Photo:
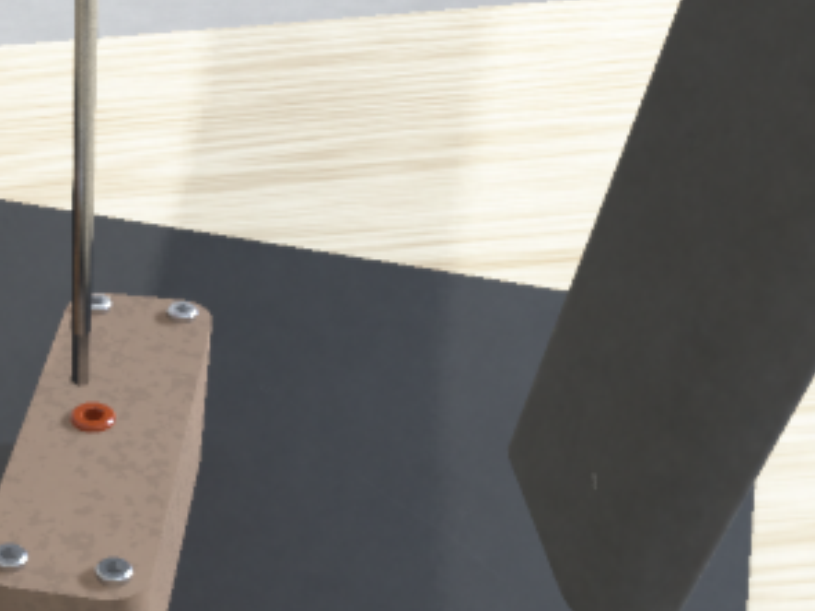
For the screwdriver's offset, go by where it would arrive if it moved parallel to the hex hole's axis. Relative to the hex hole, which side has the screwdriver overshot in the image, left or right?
Left

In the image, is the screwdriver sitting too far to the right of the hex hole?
No

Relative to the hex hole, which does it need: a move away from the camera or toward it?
toward

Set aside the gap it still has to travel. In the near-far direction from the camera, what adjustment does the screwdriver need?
Move it nearer the camera.

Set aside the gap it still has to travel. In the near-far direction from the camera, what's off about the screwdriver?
It's too far from the camera.
